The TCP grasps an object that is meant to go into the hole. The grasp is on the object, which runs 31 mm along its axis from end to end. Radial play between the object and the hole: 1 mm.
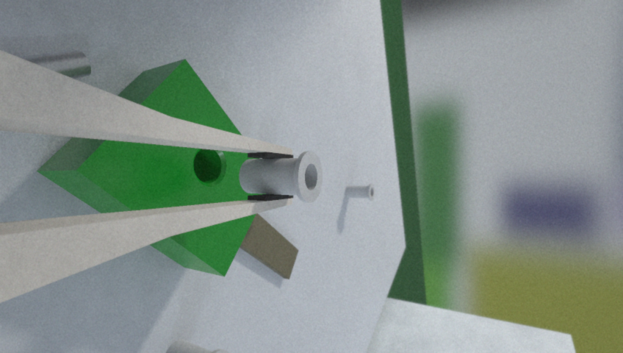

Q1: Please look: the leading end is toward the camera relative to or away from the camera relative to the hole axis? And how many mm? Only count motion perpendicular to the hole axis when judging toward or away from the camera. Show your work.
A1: Leading end at (250, 176), hole at (210, 165)
Gap along the axis ≈ 24.1 mm
Pushed straight in, it lands at (212, 176)
Its miss has a component of 1.9 px away from the camera
Scale that way ≈ 1.62 px/mm
Offset = 1.9 / 1.62 = 1.2 mm
=> Away, 1.2 mm
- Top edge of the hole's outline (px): (210, 147)
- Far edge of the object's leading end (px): (261, 175)
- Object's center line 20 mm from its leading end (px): (288, 176)
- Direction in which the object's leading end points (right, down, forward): [-0.88, -0.01, 0.47]
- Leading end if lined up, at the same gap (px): (248, 164)
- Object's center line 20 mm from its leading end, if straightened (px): (287, 176)
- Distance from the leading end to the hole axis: 5.4 mm
